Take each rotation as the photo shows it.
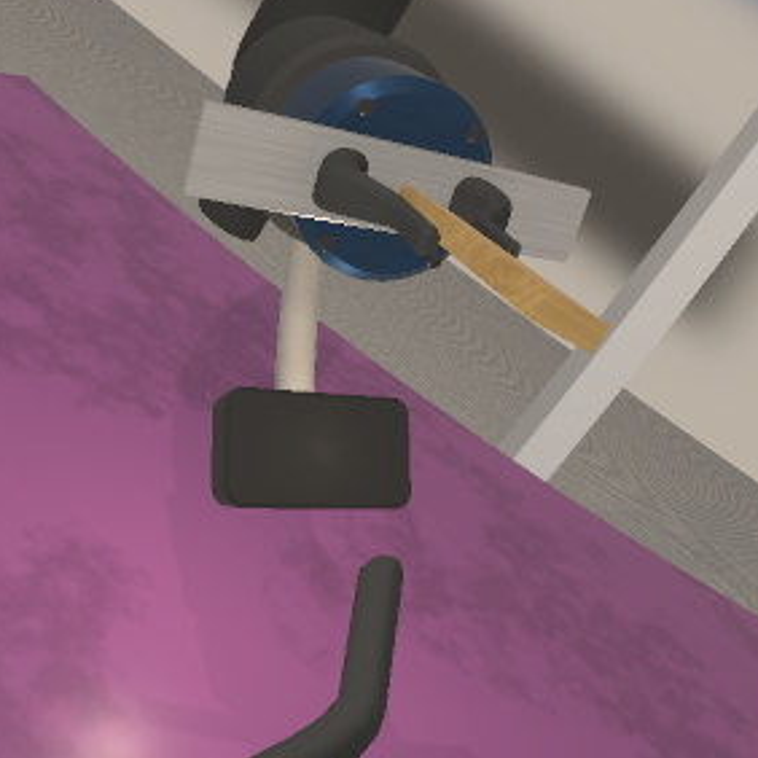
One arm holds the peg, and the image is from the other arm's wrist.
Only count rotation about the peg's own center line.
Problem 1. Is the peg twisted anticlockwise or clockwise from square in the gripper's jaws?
Clockwise
